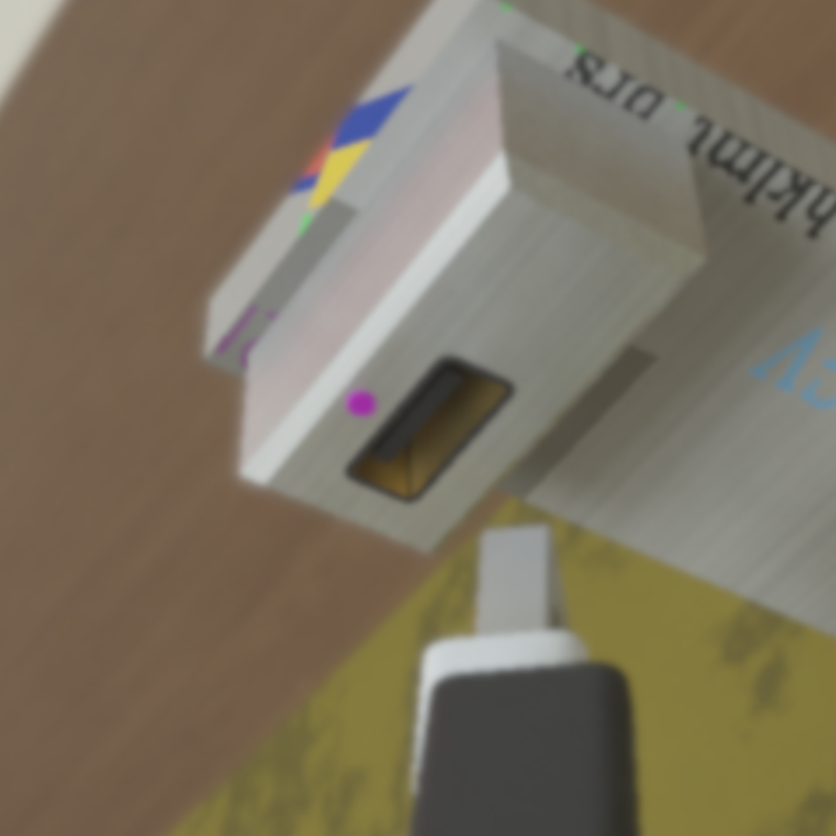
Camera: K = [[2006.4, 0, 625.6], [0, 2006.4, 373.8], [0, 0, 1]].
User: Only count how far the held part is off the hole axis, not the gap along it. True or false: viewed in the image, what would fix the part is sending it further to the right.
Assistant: False
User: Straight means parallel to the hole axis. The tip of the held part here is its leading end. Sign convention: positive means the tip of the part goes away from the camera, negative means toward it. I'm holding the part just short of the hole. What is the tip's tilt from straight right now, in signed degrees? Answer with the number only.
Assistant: 2.8
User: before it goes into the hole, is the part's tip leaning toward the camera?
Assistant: no
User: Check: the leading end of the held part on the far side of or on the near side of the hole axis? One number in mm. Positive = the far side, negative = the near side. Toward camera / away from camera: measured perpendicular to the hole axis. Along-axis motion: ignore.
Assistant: 5
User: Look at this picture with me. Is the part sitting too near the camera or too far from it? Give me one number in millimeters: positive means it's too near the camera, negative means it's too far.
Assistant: -5 mm
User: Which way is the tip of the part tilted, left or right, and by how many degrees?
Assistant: Right, 4.4 degrees
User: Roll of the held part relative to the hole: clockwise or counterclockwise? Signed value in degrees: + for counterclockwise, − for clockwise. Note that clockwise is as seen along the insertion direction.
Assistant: 42.7
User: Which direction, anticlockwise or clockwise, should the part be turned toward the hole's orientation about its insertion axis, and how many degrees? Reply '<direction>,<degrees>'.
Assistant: clockwise,42.7
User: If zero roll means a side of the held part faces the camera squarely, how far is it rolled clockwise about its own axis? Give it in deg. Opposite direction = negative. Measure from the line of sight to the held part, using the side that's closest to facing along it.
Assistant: -9.9
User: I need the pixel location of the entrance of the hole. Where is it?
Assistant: [428, 431]
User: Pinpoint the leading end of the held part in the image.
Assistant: [529, 590]
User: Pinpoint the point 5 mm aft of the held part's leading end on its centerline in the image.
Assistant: [527, 645]
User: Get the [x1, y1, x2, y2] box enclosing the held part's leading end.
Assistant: [481, 522, 574, 654]
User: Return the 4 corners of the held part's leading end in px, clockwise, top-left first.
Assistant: [481, 528], [550, 522], [574, 648], [509, 654]
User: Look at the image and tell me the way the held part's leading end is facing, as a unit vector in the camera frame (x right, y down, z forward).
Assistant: [-0.01, -0.64, 0.77]
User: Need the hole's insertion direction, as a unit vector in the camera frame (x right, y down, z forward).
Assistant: [-0.09, -0.67, 0.73]
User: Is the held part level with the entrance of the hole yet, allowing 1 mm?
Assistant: No
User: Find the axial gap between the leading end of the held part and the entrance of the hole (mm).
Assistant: 11
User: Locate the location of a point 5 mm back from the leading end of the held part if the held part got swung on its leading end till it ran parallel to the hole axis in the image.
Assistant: [533, 648]
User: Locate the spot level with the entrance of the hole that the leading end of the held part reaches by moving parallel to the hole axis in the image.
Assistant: [521, 476]
